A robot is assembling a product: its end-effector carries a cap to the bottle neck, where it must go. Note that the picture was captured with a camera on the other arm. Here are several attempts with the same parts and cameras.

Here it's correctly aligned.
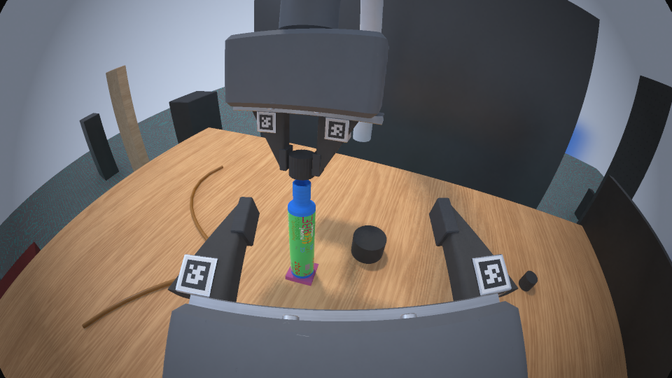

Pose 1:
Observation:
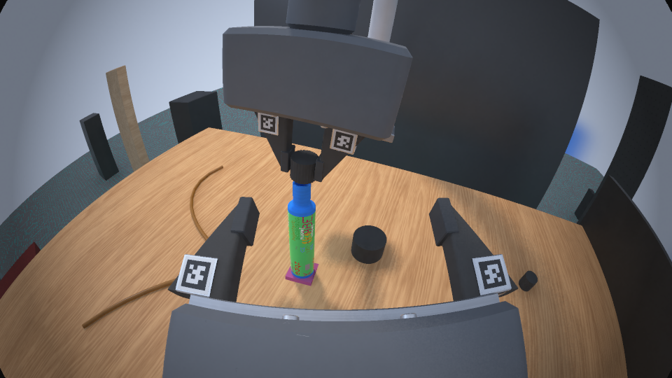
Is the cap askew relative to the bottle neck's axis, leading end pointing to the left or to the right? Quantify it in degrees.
3.0° left
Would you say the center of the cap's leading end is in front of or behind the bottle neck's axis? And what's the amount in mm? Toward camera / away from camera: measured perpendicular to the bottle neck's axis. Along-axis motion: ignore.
5 mm in front
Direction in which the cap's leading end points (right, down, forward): [-0.15, 0.76, 0.63]
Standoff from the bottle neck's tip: 9 mm

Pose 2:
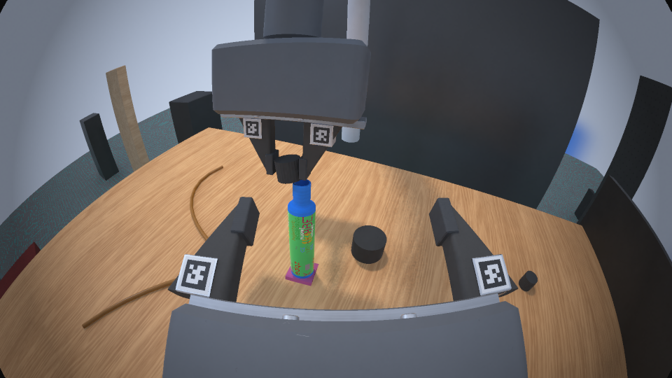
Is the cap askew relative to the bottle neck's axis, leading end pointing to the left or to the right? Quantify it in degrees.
8.0° right
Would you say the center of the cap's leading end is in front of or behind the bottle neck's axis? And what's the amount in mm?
4 mm behind
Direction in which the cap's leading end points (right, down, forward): [0.07, 0.89, 0.45]
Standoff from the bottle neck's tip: 2 mm

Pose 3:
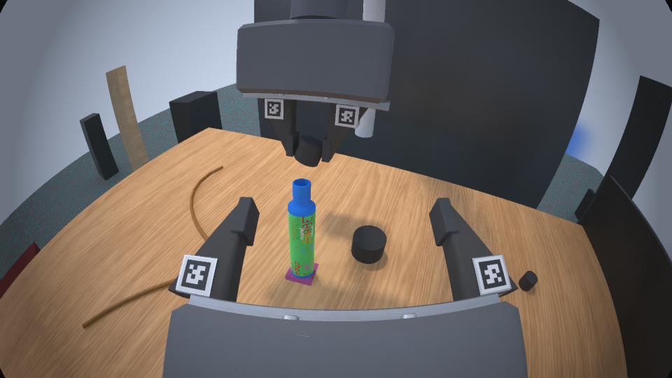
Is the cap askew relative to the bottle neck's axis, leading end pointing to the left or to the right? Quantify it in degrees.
19.9° left
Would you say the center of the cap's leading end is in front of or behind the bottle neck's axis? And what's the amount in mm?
10 mm behind
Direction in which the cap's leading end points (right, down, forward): [-0.42, 0.79, 0.46]
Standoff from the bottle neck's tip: 17 mm

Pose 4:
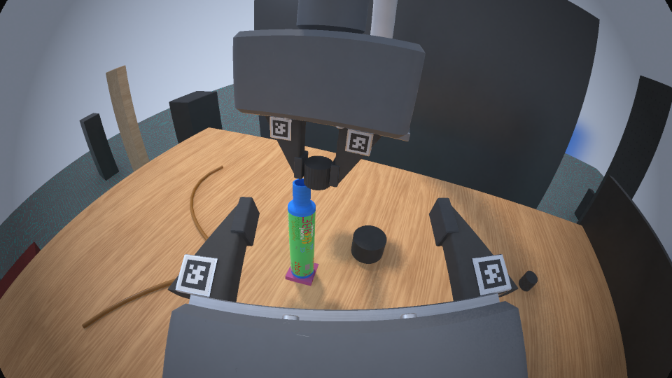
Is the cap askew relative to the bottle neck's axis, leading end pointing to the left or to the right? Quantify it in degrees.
0.8° left
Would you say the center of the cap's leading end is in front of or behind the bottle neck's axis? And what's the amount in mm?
12 mm in front
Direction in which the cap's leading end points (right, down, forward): [-0.10, 0.81, 0.58]
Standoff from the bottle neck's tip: 7 mm

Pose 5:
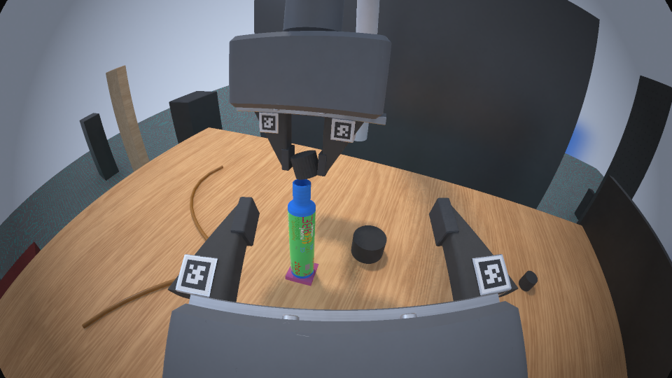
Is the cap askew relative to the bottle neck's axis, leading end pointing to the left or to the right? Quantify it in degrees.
16.2° right
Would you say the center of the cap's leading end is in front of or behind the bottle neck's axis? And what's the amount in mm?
2 mm behind
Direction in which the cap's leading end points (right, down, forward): [0.22, 0.90, 0.38]
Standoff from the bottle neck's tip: 7 mm

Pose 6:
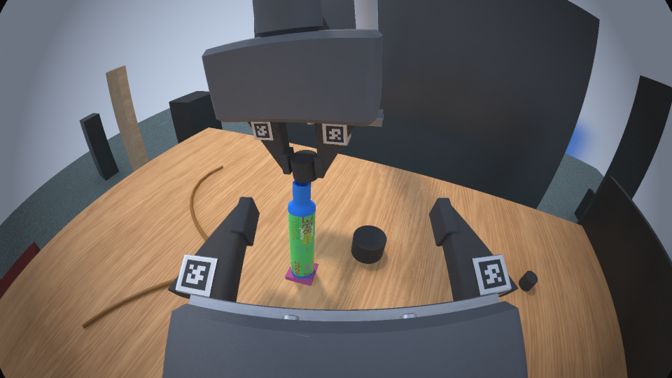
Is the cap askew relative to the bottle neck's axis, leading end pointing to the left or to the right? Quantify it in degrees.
7.7° right
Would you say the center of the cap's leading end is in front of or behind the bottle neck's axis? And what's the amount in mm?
1 mm in front
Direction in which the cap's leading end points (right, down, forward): [0.04, 0.77, 0.64]
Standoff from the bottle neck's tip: 8 mm

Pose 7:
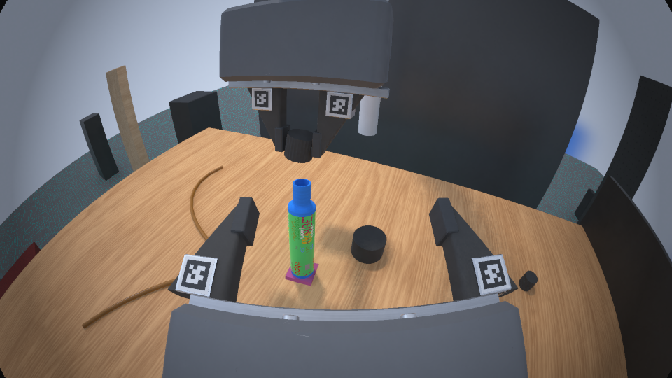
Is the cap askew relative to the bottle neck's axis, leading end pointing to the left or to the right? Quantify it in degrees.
8.6° left
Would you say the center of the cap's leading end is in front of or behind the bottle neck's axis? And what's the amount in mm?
8 mm in front
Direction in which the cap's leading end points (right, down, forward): [-0.24, 0.80, 0.55]
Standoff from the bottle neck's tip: 27 mm
